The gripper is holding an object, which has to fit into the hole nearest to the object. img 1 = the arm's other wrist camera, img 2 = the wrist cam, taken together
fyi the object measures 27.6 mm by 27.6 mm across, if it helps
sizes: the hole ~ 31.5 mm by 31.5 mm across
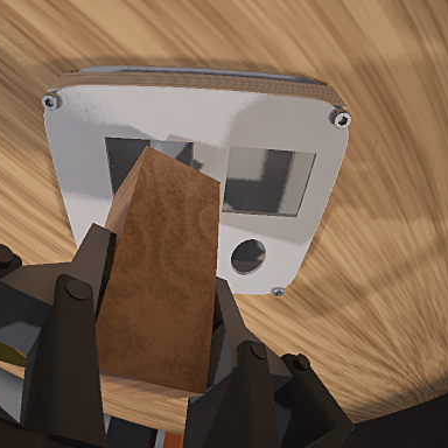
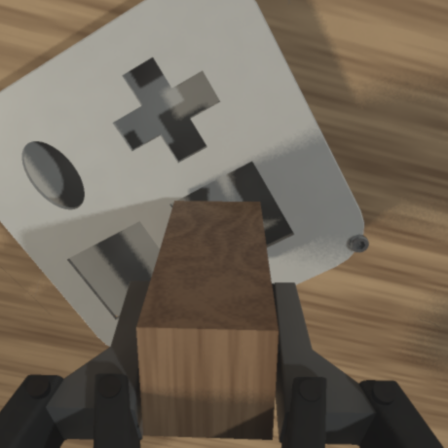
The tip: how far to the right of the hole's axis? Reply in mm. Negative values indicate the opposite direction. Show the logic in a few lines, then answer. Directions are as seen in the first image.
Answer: Tip at (165, 188), hole at (150, 175)
Gap along the axis ≈ 7.3 mm
Pushed straight in, it lands at (167, 176)
Its miss has a component of 17.4 px to the right
Scale that way ≈ 2.71 px/mm
Offset = 17.4 / 2.71 = 6.4 mm
Answer: 6.4

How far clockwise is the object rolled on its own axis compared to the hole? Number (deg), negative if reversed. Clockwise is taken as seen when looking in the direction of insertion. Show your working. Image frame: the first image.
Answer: Across its tip, its midline runs from (129, 171) to (198, 204)
Matched to the hole, that would run from (126, 185) to (204, 191)
So it's rolled about 29° clockwise
Answer: 29

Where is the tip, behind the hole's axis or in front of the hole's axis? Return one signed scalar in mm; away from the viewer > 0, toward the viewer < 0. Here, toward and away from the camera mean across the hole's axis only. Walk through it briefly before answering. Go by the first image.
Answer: The first image: tip at (165, 188), hole at (150, 175)
The second image: tip at (217, 240), hole at (233, 219)
Let g be the gap along the axis, d the offset away from the first image's camera, and s the offset to the right in the first image
s ≈ 6.4 mm
In the first image it looks 2.9 mm out along the axis: 0.64 g + 0.77 d - 0.03 s = 2.9
In the second image it looks 6.2 mm out along the axis: 0.47 g - 0.87 d + 0.16 s = 6.2
Solving: g = 7.3 mm, d = -2.0 mm
Answer: -2.0

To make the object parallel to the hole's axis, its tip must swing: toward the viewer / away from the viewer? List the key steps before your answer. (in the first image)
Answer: Tip at (165, 188)
50 mm back along its center line: (137, 324)
If it were straight, that would be at (134, 317)
The difference has a component of 6.7 px away from the viewer
At about 1.65 px/mm, that's 6.7 / 1.65 = 4.1 mm
Its back end leans asin(4.1 / 50) = 5° that way, so its tip points toward the viewer
Answer: away

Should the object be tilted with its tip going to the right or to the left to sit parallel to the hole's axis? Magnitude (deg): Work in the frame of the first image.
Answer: right, 2 deg

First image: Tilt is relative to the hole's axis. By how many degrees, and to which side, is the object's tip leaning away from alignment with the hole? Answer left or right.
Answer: 2 degrees, left

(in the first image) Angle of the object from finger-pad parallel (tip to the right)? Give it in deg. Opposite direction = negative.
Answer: -1

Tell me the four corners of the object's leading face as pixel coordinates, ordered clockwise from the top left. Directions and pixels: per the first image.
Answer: (147, 145), (220, 182), (179, 223), (115, 194)

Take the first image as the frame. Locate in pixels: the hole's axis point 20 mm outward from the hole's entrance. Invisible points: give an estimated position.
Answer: (138, 213)

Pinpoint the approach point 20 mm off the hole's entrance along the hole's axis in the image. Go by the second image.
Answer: (236, 250)

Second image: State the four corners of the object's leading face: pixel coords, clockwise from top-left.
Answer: (174, 200), (260, 201), (257, 277), (176, 275)

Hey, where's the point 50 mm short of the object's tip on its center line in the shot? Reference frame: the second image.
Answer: (210, 333)

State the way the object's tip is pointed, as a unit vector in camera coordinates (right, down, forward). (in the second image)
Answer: [0.05, -0.34, 0.94]

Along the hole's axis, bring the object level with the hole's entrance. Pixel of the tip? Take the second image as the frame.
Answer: (216, 229)

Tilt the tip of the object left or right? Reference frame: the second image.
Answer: Left

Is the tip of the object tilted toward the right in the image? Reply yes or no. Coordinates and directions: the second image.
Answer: yes
